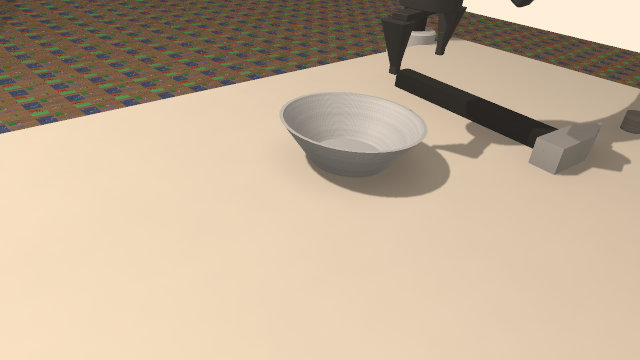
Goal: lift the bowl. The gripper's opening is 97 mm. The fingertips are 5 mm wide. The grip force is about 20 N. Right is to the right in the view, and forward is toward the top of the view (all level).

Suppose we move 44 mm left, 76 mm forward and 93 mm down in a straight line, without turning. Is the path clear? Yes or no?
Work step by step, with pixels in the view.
Path of the gripper's tip: (418, 63) to (360, 113)
Height above the table: 80 mm to -12 mm
After 52 mm, a finger hits the bowl at (371, 97).
Answer: No
